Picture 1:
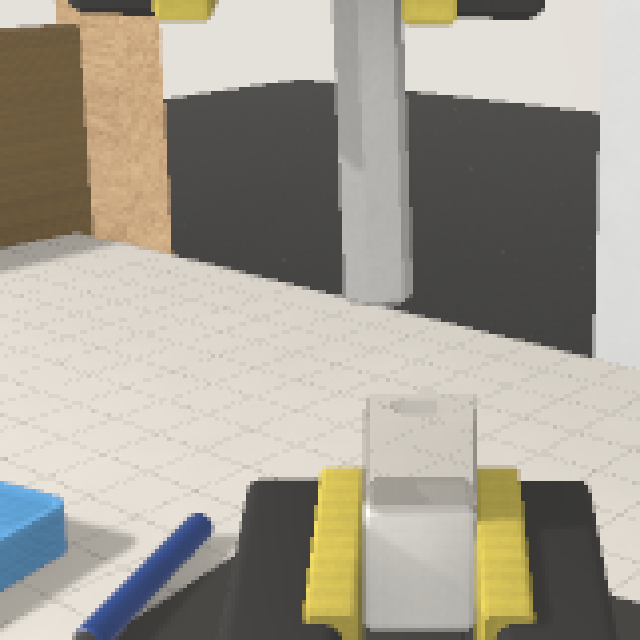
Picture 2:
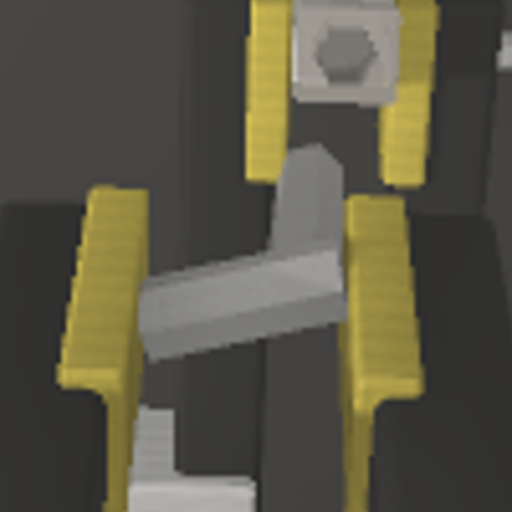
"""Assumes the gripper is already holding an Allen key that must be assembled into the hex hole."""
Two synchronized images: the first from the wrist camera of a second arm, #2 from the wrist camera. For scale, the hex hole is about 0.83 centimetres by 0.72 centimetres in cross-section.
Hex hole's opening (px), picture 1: [420, 407]
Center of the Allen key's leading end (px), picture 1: [379, 300]
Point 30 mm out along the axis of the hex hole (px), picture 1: [422, 154]
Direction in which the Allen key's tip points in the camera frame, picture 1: [0.03, 0.99, 0.13]
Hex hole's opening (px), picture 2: [346, 56]
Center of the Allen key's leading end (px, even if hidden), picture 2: [310, 174]
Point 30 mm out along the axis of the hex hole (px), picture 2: [359, 110]
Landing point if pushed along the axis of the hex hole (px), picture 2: [306, 142]
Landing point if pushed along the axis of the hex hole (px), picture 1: [379, 435]
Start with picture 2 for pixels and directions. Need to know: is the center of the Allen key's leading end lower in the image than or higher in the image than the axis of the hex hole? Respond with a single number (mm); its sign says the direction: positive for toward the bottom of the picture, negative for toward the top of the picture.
+11.0
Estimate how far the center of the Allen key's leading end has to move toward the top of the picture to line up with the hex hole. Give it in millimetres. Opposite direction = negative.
+11.0
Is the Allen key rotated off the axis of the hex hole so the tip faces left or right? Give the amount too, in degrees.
Right, 2°
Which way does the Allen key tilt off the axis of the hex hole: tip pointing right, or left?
Right
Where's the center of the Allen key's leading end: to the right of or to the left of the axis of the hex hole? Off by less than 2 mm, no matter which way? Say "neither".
Left
